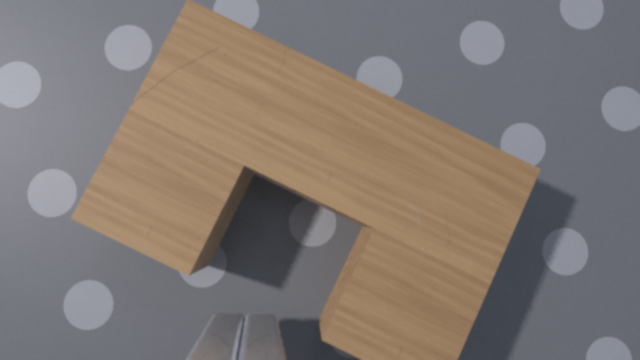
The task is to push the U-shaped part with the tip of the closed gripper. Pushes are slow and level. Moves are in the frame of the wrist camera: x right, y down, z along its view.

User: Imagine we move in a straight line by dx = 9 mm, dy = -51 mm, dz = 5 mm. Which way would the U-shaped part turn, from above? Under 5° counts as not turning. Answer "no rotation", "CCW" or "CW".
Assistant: CW
